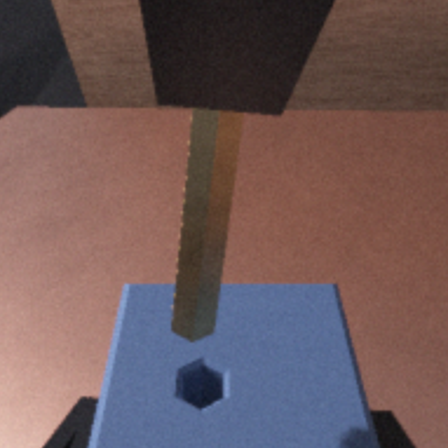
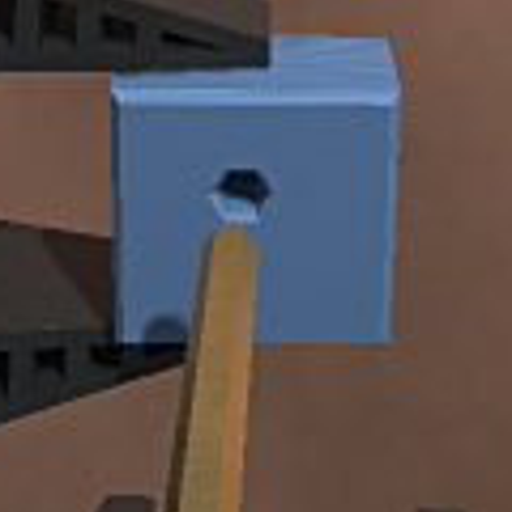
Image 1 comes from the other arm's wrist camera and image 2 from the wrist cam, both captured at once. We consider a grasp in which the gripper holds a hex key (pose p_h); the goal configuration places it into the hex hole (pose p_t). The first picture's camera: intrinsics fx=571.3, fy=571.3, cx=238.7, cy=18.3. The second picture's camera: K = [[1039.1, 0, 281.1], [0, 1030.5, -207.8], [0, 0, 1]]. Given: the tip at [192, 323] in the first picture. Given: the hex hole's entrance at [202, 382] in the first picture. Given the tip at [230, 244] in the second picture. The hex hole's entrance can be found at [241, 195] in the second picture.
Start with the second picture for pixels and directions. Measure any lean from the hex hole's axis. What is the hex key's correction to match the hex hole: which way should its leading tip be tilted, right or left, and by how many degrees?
Left, 2 degrees
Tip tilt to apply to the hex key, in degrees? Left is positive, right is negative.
+2°
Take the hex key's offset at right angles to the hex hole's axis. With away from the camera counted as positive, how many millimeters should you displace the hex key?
1.3 mm
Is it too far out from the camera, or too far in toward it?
Too far in toward the camera, 1.3 mm.
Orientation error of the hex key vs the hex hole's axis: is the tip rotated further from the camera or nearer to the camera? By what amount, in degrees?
Nearer, 5°
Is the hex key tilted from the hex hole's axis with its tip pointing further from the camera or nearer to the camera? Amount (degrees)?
Nearer, 5°
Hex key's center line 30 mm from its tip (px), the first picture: [216, 120]
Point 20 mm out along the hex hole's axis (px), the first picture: [203, 262]
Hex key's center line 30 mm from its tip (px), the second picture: [203, 494]
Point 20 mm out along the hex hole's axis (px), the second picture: [237, 308]
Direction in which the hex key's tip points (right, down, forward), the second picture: [0.03, -0.30, 0.95]
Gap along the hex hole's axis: 11.2 mm
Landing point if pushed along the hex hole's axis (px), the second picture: [233, 186]
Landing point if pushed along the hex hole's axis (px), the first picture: [192, 389]
